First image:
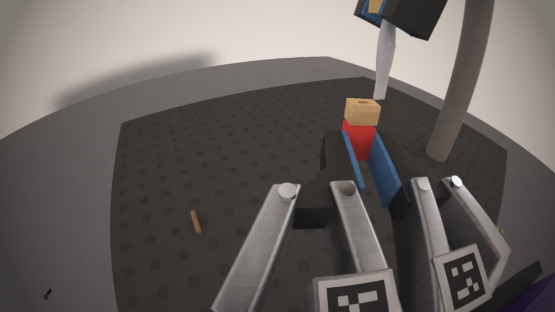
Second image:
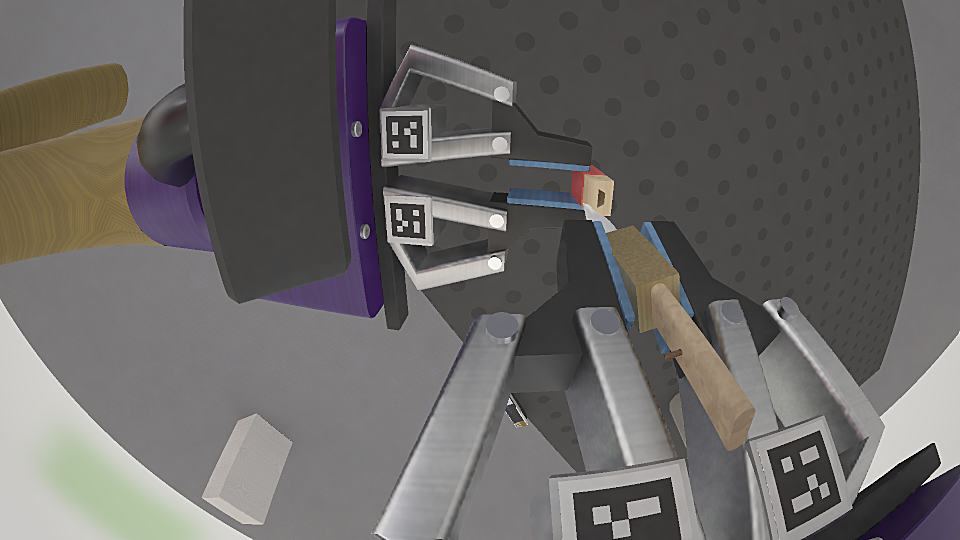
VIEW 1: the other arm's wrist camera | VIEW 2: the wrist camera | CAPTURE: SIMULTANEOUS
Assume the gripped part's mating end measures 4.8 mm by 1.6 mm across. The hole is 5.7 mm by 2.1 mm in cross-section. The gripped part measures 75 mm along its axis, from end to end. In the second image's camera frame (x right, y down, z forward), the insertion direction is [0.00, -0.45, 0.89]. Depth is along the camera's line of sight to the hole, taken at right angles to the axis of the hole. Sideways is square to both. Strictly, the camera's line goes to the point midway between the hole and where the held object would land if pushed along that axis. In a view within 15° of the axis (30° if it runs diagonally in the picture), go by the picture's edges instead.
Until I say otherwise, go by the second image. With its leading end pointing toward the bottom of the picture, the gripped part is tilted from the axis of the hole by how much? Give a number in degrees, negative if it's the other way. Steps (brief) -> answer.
Leading end at (587, 210)
50 mm back along its center line: (665, 313)
If it were straight, that would be at (665, 313)
The difference has a component of 0.0 px toward the top of the picture
At about 5.39 px/mm, that's 0.0 / 5.39 = 0.0 mm
Its tail end leans asin(0.0 / 50) = 0° that way
Final answer: 0
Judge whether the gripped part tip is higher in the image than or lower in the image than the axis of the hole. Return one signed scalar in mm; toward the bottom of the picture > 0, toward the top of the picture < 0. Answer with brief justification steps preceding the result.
Leading end at (587, 210), hole at (601, 198)
Gap along the axis ≈ 3.5 mm
Pushed straight in, it lands at (584, 206)
Its miss has a component of 8.1 px toward the bottom of the picture
Scale that way ≈ 3.36 px/mm
Offset = 8.1 / 3.36 = 2.4 mm
Final answer: 2.4
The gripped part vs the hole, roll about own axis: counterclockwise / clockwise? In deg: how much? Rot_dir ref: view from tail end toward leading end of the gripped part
counterclockwise, 16°
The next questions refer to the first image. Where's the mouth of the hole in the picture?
(363, 102)
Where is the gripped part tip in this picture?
(377, 98)
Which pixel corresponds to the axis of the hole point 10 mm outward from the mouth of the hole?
(368, 74)
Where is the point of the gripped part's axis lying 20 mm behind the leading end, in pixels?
(387, 36)
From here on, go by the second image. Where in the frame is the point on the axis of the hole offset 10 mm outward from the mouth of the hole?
(612, 210)
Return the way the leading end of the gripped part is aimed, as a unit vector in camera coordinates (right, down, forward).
[0.00, -0.45, 0.89]
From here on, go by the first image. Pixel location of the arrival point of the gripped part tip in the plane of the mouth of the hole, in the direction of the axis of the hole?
(375, 108)
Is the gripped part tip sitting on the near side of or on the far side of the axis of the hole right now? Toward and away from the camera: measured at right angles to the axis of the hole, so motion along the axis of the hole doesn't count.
near side
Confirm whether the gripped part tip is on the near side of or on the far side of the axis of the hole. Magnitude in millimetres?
near side, 3.3 mm
